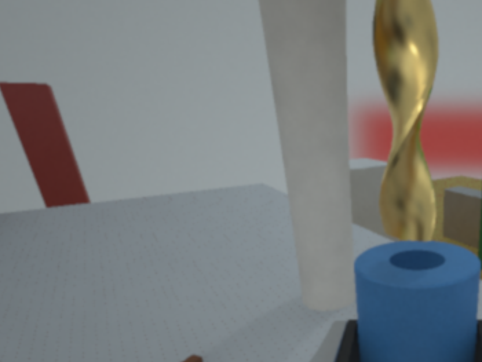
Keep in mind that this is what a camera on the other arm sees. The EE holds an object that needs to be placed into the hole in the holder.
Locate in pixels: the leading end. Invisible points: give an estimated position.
x=407, y=235

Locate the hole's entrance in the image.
x=417, y=259

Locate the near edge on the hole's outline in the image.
x=417, y=270

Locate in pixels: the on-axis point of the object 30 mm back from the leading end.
x=406, y=58

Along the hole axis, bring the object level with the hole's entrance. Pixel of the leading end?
x=408, y=260

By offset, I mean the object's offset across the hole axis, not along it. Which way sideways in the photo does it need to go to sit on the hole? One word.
right

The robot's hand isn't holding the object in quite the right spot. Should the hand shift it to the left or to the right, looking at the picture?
It should shift it to the right.

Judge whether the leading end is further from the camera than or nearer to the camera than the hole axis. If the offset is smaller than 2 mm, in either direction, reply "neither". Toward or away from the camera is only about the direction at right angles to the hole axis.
neither

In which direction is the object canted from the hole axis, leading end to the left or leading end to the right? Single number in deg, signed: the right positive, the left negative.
0
